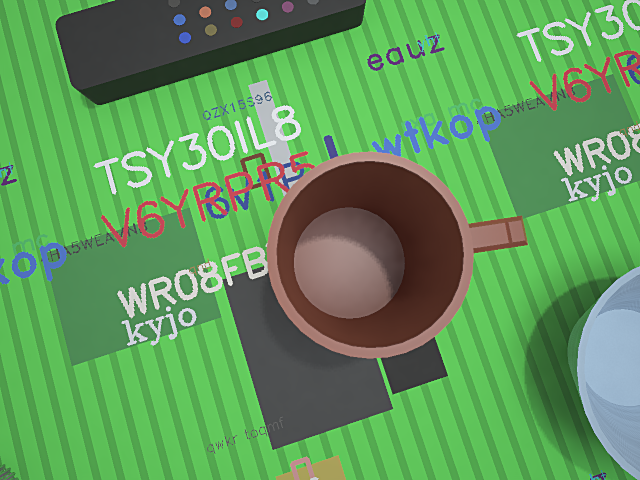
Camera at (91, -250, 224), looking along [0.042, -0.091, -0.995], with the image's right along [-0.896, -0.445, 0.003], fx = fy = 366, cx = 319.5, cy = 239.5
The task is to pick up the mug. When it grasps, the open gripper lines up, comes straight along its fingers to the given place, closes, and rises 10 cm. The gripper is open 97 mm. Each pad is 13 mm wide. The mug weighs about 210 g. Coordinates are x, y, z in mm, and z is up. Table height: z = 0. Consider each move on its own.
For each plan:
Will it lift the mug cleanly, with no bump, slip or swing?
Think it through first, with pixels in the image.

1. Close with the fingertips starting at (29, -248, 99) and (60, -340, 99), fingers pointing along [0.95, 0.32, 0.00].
Open fingertips: (480, 366) and (506, 90)
Their height above the table: 99 mm
Way in: clear.
Between the pads: nothing. They close 4 mm short of it.
Answer: No.

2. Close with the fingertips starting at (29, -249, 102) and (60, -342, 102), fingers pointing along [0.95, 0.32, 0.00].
Open fingertips: (487, 363) and (514, 82)
Their height above the table: 102 mm
Way in: clear.
Between the pads: nothing. They close 13 mm to the side of it.
Answer: No.
